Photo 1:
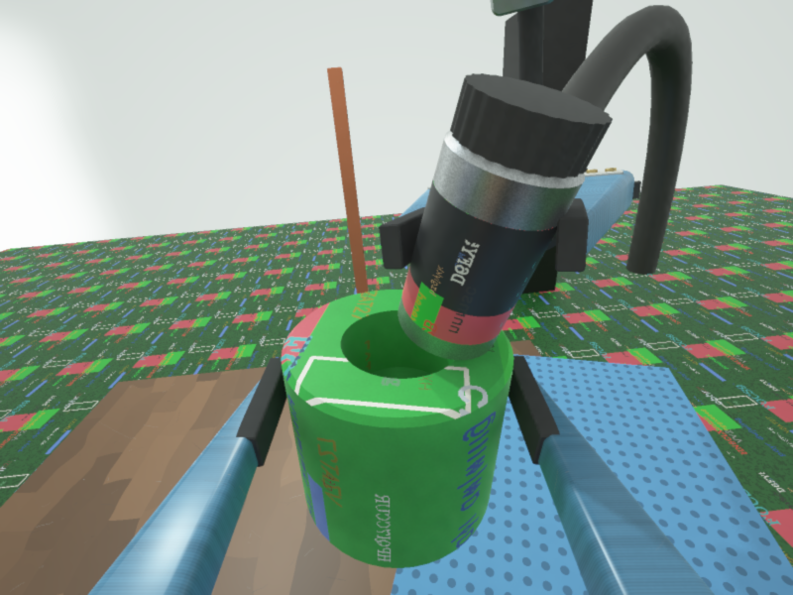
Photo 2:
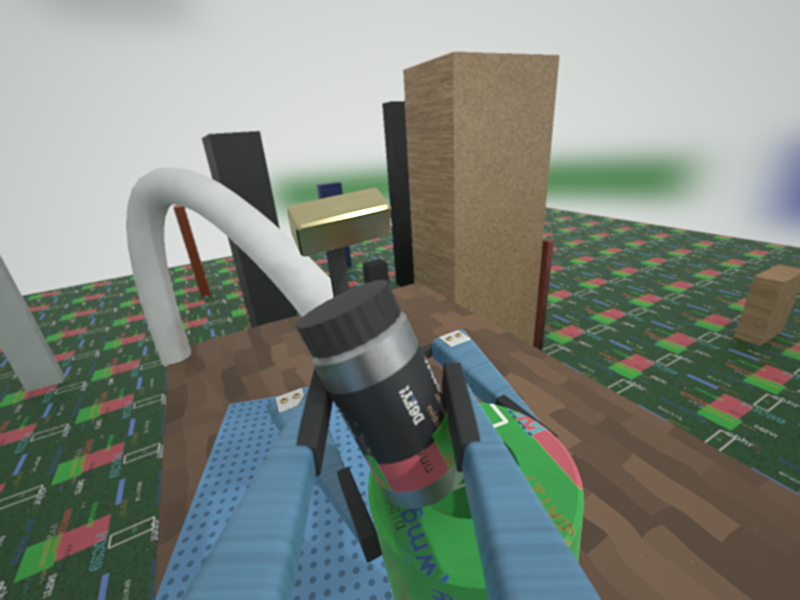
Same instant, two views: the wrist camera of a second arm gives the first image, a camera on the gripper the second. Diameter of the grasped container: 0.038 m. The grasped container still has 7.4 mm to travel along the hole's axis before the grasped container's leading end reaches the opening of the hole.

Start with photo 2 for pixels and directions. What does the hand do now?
Swing the grasped container's rear end 16 degrees right and 8 degrees towards the camera, pivoting on its leading end. Shift the grasped container 16 mm right and 7 mm away from the camera. Then guide it straight in.
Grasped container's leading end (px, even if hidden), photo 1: (445, 323)
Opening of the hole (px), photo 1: (400, 339)
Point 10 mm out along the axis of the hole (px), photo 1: (400, 317)
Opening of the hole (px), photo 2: (463, 467)
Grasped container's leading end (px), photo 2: (427, 472)
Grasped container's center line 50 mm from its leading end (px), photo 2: (376, 371)
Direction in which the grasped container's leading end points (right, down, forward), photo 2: [0.40, 0.88, 0.25]
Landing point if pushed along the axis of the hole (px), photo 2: (429, 484)
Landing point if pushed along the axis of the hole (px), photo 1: (444, 339)
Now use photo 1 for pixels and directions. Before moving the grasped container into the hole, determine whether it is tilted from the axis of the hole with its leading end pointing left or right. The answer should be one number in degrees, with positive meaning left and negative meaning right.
+12
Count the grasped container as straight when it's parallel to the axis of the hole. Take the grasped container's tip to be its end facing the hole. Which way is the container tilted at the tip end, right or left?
Left
